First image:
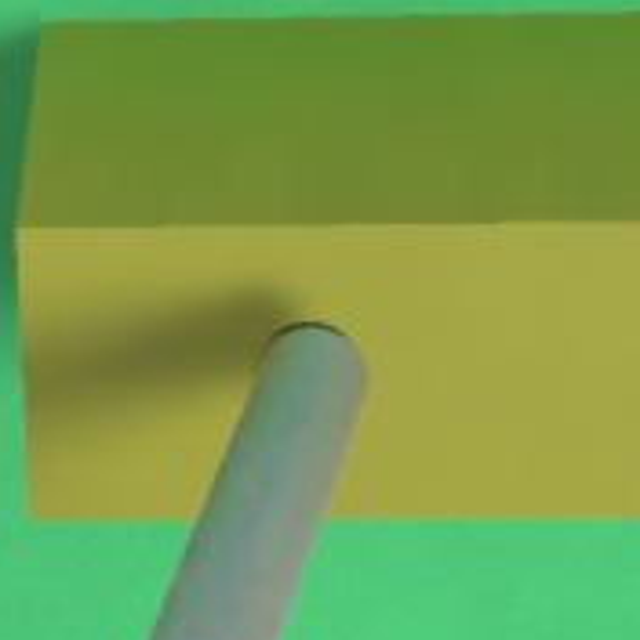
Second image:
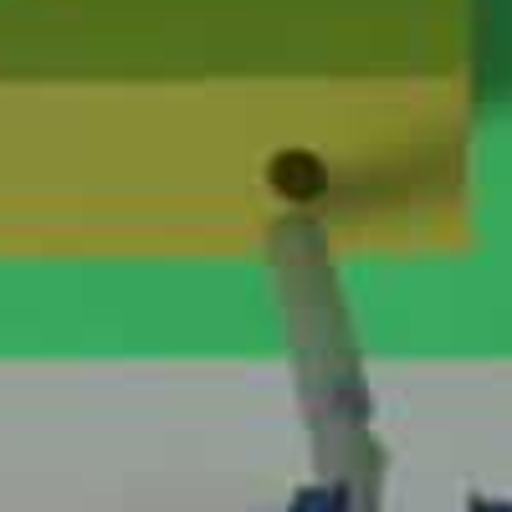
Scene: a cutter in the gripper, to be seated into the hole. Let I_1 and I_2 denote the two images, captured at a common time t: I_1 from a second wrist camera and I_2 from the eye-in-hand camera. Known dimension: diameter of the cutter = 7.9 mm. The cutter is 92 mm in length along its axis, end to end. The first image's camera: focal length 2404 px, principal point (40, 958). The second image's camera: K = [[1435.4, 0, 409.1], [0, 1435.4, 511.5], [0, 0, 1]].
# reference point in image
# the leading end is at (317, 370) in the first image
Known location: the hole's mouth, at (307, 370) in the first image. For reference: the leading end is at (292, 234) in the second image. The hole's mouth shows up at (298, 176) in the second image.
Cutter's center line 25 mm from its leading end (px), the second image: (317, 334)
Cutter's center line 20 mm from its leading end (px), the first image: (259, 523)
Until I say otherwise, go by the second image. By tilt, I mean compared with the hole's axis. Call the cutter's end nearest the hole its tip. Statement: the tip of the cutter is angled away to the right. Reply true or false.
false
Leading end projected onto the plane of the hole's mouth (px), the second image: (298, 204)
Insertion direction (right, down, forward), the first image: [0.05, -0.67, 0.74]
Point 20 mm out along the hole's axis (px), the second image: (280, 256)
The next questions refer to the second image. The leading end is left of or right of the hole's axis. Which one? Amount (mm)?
1 mm right
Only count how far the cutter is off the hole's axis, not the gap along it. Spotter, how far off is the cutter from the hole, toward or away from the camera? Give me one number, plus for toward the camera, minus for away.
-4 mm
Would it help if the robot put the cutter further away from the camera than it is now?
No
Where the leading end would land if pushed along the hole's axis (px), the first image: (313, 320)
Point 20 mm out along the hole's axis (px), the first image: (316, 508)
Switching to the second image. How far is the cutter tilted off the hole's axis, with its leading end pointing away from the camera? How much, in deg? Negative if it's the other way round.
6
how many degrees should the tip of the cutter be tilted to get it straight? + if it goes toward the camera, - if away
+6°
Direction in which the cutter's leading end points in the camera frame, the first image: [0.27, -0.68, 0.68]
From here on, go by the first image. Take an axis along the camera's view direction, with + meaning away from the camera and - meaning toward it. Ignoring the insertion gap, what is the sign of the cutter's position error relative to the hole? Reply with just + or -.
-
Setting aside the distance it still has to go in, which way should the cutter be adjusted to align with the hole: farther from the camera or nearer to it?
Farther
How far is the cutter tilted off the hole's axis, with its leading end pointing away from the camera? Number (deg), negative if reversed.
-1
